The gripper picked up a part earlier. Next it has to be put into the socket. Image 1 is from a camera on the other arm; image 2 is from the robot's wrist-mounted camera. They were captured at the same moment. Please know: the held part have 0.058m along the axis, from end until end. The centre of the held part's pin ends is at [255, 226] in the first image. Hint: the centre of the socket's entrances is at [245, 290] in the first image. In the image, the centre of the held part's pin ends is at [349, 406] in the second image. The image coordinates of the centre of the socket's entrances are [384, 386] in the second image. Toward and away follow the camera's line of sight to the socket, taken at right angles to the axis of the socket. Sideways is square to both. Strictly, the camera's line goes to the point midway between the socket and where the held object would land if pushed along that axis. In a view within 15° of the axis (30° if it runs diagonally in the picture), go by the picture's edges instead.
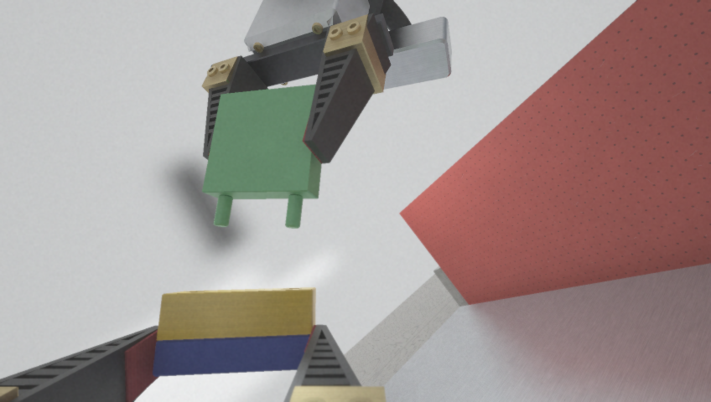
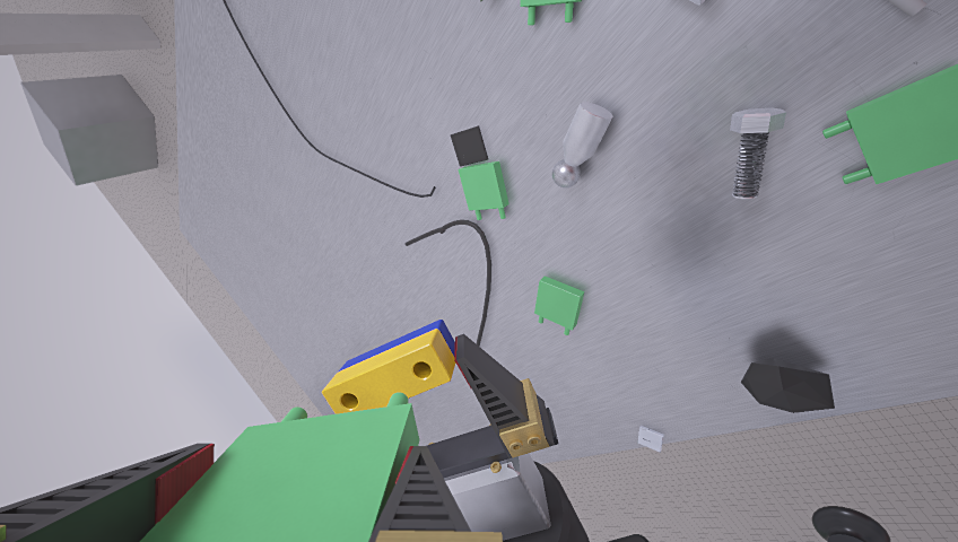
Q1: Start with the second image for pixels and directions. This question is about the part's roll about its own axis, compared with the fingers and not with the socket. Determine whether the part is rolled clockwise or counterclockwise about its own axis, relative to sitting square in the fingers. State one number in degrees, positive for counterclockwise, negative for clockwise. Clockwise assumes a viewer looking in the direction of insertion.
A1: 10
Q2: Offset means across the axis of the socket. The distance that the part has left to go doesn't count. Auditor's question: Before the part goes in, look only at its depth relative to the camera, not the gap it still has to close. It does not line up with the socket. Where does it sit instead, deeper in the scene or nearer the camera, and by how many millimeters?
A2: Nearer the camera, 4.3 mm
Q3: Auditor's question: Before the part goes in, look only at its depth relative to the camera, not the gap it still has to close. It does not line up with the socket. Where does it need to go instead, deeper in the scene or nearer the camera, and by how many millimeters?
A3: Deeper in the scene, 4.3 mm
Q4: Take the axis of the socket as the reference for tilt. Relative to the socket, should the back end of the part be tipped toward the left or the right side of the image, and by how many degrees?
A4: Toward the left side, 2 degrees
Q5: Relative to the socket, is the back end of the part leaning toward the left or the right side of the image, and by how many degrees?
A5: Toward the right side, 2 degrees
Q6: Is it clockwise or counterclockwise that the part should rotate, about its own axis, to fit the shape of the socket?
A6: counterclockwise
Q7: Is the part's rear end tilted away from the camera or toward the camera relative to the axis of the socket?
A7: toward
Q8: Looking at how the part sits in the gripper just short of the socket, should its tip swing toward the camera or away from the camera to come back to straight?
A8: Its tip should swing 4° toward the camera.
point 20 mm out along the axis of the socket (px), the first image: [248, 233]
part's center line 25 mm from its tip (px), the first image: [264, 167]
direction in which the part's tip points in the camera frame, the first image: [-0.06, 0.97, -0.24]
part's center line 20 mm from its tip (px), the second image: [324, 449]
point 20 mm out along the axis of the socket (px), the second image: [365, 420]
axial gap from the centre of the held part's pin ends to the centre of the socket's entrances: 23.4 mm
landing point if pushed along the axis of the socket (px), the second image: [374, 368]
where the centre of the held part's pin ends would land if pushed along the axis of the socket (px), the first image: [252, 288]
